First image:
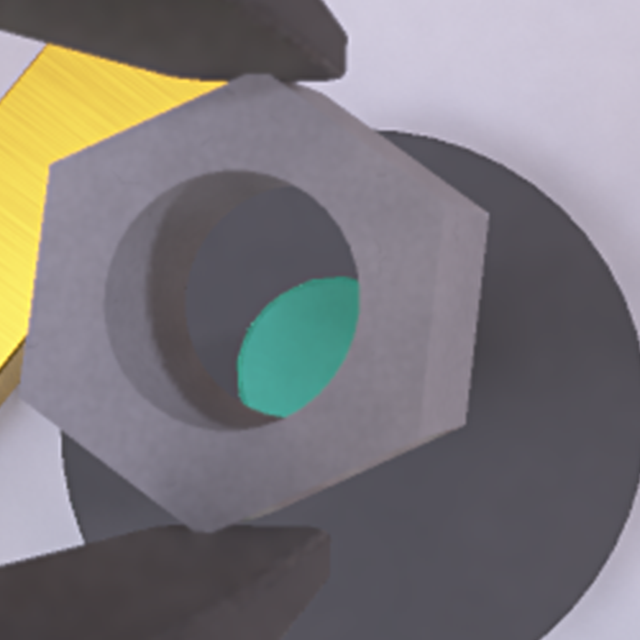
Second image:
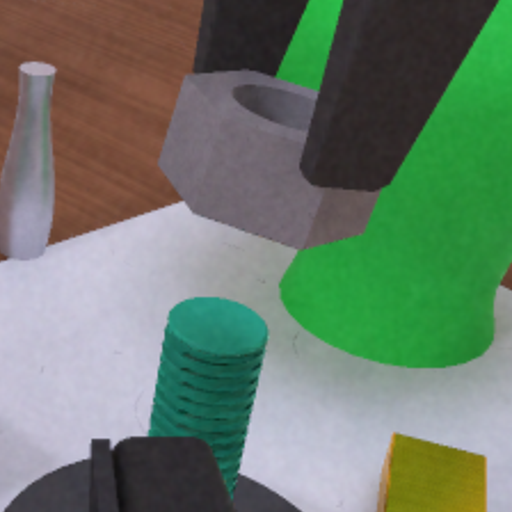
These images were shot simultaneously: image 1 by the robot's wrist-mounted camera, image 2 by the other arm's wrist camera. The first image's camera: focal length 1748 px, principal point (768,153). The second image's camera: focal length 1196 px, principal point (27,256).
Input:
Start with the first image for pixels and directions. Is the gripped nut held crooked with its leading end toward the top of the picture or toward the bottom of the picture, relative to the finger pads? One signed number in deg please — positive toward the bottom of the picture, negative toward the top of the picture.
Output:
0

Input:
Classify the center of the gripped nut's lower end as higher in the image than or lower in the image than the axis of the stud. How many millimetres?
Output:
Higher, 6.9 mm

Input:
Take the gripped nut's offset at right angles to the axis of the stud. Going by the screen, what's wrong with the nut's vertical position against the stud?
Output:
It's high

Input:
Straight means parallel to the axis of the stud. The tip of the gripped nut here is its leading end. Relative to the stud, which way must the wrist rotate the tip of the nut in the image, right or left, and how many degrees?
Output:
Left, 9 degrees

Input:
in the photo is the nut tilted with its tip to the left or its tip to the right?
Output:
right

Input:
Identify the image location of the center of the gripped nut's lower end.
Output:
(299,300)

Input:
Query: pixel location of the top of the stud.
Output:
(330,370)

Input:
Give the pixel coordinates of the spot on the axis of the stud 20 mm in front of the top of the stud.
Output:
(302,376)

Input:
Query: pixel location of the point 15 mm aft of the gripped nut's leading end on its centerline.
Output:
(240,299)

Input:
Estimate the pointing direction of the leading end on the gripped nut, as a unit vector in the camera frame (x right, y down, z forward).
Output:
[0.05, 0.09, 1.00]

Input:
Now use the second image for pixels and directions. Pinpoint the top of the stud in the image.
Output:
(218,322)

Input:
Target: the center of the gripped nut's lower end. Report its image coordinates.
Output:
(258,199)

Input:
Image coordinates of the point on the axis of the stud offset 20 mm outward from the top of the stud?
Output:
(236,230)

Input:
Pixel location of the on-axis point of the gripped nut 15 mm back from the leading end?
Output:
(286,120)

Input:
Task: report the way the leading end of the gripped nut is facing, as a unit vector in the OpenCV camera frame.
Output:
[-0.23, 0.87, 0.44]

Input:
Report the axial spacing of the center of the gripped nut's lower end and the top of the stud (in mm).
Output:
30.0 mm

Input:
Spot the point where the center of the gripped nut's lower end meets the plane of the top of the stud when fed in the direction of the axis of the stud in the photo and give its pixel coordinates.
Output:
(229,343)

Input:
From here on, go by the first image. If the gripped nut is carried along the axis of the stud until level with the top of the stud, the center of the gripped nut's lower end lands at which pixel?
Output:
(341,304)
